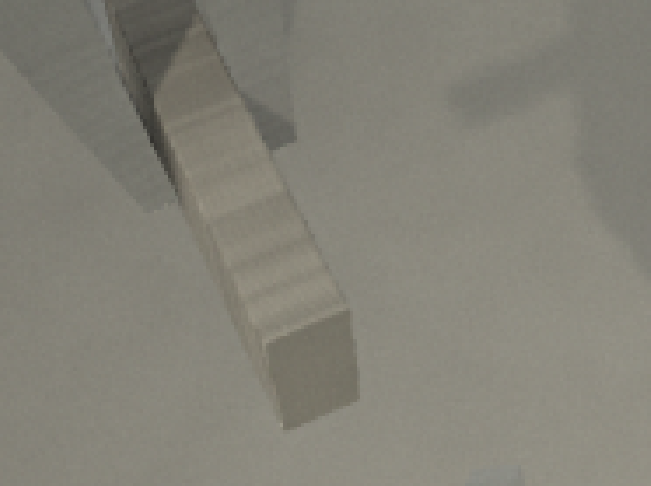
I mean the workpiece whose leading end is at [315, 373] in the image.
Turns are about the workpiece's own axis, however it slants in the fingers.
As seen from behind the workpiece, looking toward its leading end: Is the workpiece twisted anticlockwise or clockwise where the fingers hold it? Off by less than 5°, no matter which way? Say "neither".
Anticlockwise
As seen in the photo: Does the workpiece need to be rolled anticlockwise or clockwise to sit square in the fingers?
Anticlockwise
